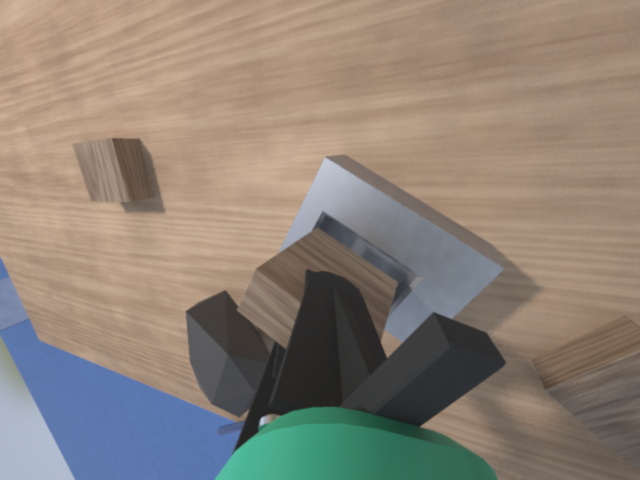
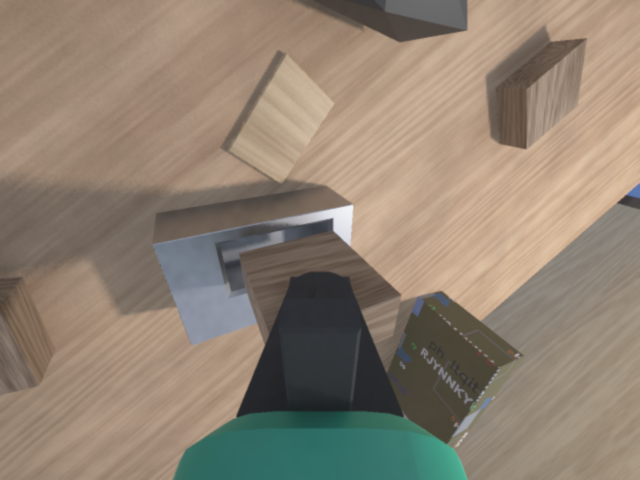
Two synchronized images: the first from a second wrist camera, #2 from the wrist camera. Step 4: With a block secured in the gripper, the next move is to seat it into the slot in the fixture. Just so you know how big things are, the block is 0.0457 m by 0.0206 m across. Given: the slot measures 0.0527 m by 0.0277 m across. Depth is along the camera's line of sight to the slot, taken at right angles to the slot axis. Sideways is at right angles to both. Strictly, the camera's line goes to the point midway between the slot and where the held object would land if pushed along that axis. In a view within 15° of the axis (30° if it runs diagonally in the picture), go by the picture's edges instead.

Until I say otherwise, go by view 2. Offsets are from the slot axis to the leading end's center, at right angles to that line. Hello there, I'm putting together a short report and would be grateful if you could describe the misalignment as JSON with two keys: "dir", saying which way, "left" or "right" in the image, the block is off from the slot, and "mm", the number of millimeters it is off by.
{"dir": "right", "mm": 3.1}
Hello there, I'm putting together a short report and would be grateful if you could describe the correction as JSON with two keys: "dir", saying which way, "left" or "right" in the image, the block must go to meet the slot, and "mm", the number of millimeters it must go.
{"dir": "left", "mm": 3.1}
